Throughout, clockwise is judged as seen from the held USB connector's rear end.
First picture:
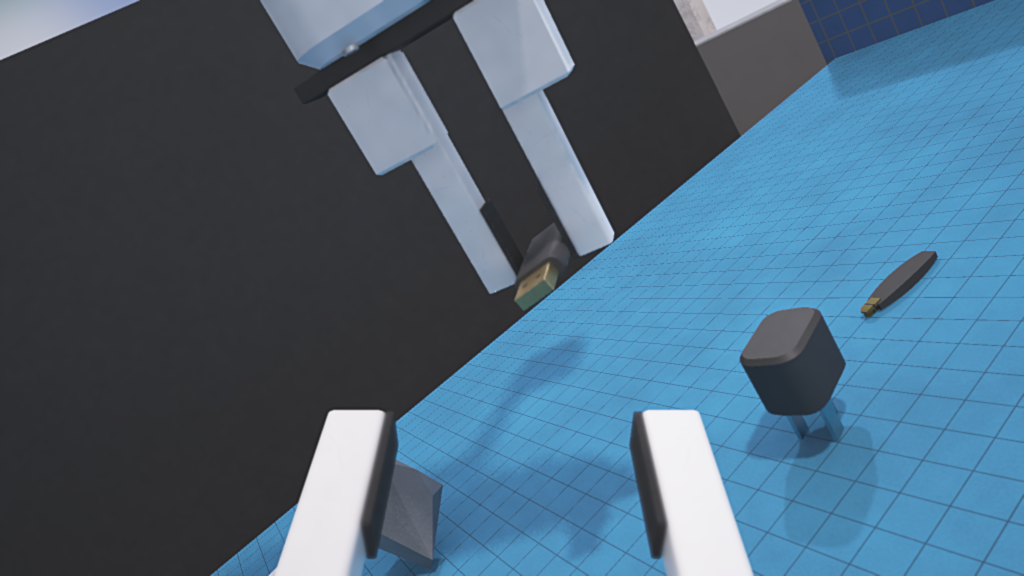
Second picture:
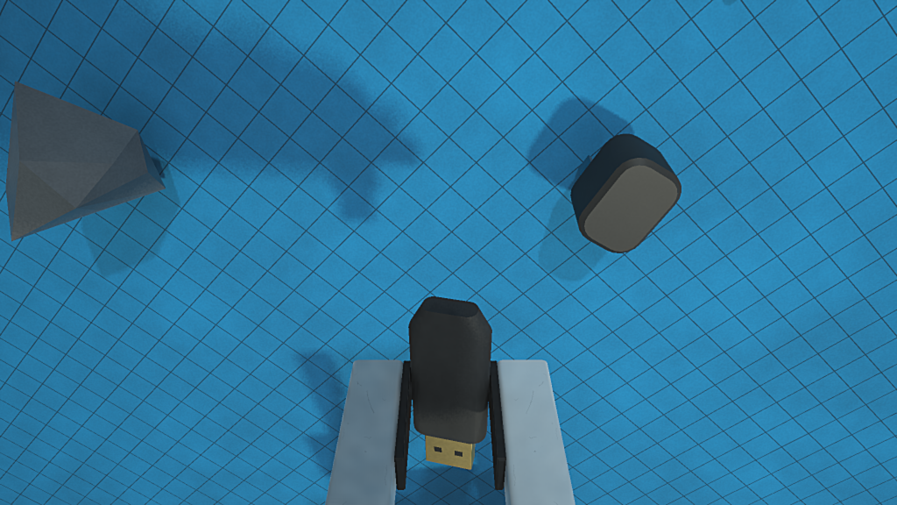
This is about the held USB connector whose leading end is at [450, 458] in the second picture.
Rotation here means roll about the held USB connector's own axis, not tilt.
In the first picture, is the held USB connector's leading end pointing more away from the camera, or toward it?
toward

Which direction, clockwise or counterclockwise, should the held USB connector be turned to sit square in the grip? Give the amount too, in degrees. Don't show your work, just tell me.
counterclockwise, 13 degrees

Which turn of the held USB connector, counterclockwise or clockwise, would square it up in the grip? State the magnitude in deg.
counterclockwise, 13 degrees
